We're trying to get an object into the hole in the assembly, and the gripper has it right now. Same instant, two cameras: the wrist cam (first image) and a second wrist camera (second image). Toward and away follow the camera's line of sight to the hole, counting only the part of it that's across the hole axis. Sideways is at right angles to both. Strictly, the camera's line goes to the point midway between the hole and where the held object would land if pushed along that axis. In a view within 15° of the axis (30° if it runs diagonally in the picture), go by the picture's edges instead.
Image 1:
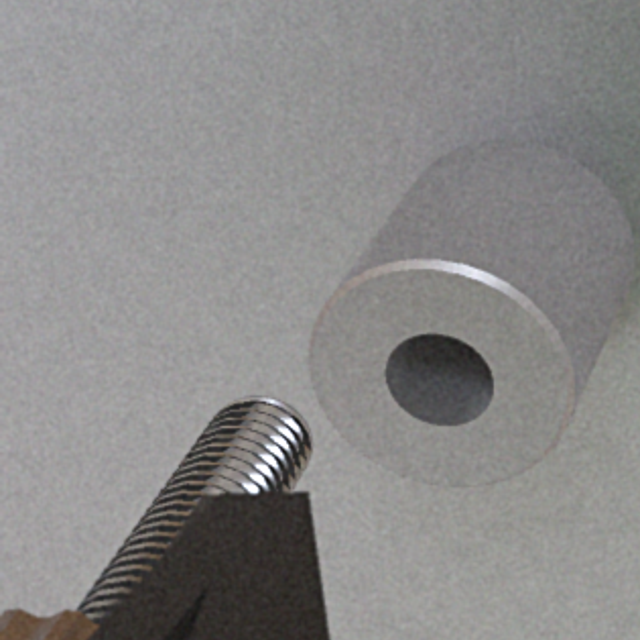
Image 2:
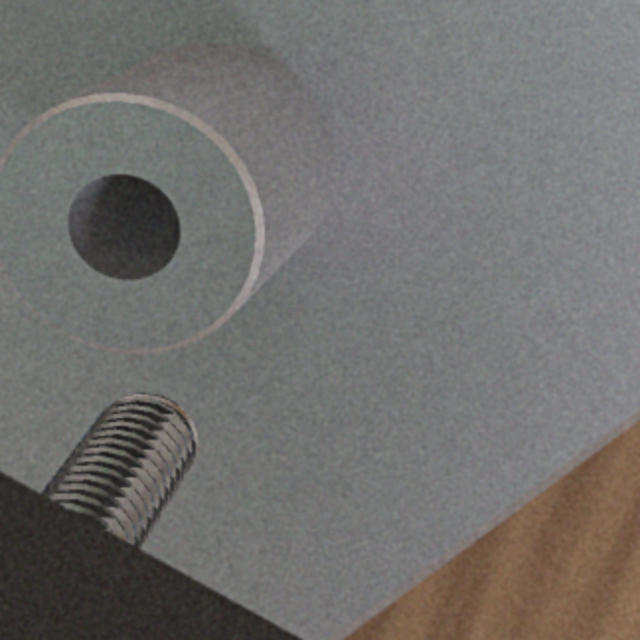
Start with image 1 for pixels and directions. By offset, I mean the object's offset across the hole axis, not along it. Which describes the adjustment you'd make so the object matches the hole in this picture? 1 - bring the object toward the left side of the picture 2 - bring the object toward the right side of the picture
2
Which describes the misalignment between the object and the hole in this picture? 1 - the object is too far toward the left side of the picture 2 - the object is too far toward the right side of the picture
1
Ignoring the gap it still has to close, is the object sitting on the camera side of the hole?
Yes
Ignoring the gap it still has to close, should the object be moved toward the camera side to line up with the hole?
No
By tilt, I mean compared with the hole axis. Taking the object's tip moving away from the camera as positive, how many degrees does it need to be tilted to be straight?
-6°
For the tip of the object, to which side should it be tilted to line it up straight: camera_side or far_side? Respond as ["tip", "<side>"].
["tip", "camera_side"]
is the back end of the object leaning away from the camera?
no
